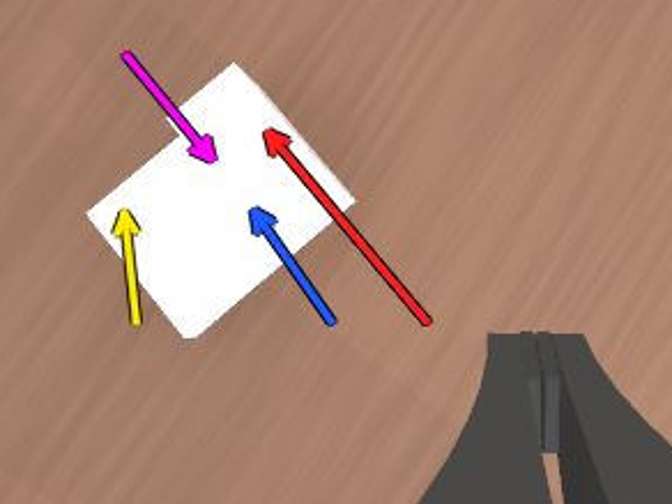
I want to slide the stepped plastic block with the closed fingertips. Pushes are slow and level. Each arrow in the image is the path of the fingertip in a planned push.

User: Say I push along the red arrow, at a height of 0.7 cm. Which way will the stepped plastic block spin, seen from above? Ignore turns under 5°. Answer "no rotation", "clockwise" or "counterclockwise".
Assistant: counterclockwise
